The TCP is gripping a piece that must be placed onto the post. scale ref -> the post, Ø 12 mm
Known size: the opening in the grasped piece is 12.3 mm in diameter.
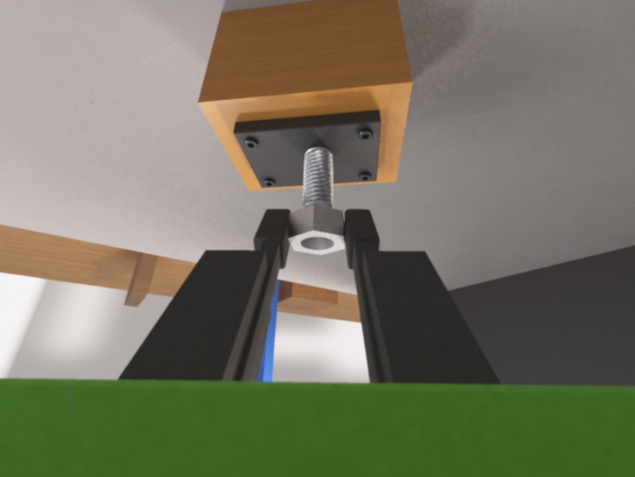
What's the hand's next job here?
It's lined up and straight, so slide it straight on.
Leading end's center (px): (317, 218)
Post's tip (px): (317, 209)
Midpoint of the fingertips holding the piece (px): (317, 223)
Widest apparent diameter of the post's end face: 30 px
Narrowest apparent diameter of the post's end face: 15 px
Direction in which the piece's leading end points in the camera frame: [0.01, -0.89, 0.46]
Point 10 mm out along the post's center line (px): (317, 233)
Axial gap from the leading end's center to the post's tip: 3.8 mm
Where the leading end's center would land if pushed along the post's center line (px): (317, 209)
